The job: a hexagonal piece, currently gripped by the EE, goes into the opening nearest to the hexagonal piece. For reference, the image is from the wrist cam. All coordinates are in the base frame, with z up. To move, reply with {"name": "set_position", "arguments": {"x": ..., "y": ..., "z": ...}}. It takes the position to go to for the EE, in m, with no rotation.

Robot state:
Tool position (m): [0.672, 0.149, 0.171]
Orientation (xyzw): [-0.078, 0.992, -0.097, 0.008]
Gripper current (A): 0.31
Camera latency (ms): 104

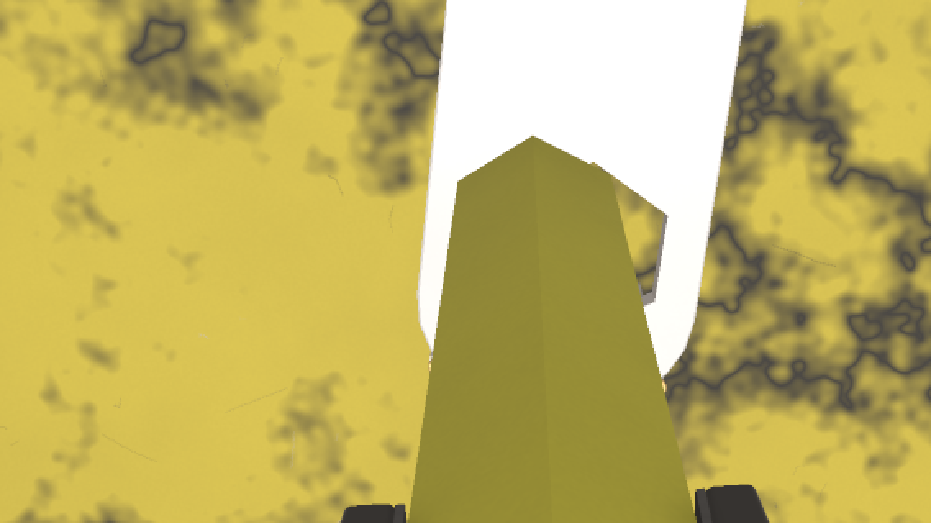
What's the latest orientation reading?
[-0.078, 0.992, -0.097, 0.008]

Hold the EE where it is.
{"name": "set_position", "arguments": {"x": 0.672, "y": 0.149, "z": 0.171}}
